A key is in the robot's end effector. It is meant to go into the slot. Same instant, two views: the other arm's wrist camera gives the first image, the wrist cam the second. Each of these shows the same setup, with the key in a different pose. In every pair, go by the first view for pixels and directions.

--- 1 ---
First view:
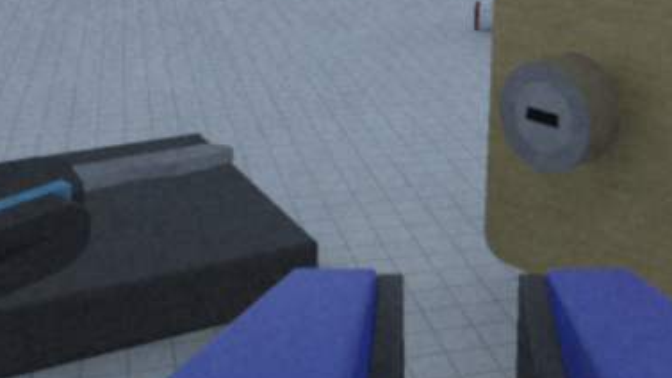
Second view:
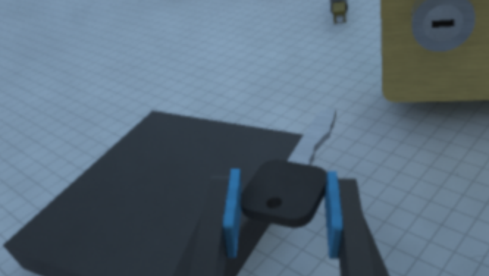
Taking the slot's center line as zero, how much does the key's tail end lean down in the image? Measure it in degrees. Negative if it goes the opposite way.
-5
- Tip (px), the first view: [231, 153]
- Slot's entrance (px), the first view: [542, 117]
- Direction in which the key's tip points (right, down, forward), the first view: [0.84, -0.10, 0.53]

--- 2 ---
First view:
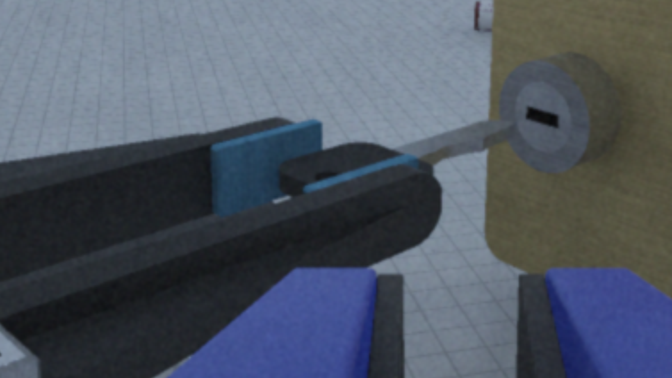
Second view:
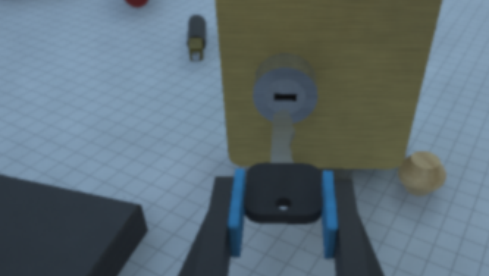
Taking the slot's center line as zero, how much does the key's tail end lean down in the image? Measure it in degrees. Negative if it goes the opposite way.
0
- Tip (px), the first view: [510, 127]
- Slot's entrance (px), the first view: [542, 117]
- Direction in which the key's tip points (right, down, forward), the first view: [0.70, -0.15, 0.70]

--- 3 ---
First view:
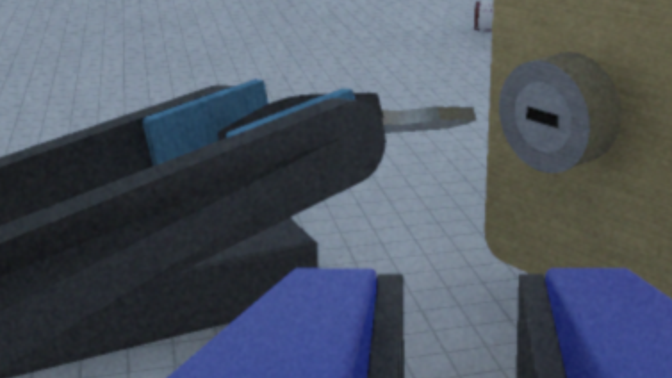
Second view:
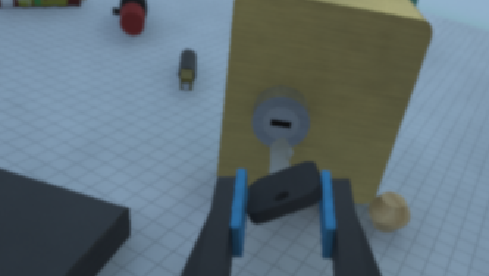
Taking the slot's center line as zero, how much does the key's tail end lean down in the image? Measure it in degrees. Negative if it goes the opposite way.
-9
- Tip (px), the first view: [470, 115]
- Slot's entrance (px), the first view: [542, 117]
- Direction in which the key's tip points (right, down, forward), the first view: [0.70, 0.02, 0.72]
